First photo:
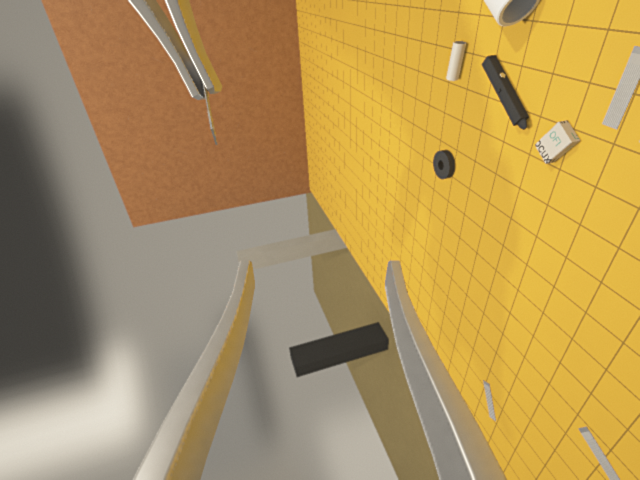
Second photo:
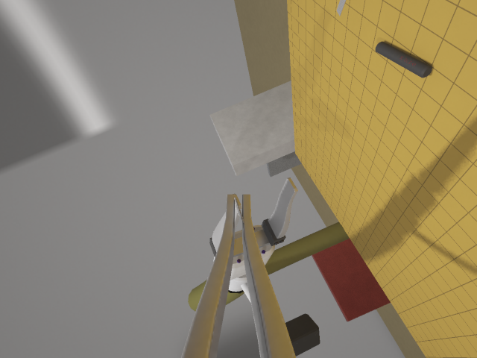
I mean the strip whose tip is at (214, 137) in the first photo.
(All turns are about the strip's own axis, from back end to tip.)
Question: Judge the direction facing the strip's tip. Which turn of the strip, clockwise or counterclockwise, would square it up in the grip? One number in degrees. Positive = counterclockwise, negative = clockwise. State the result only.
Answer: 20
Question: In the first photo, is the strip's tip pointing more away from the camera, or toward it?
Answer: Toward
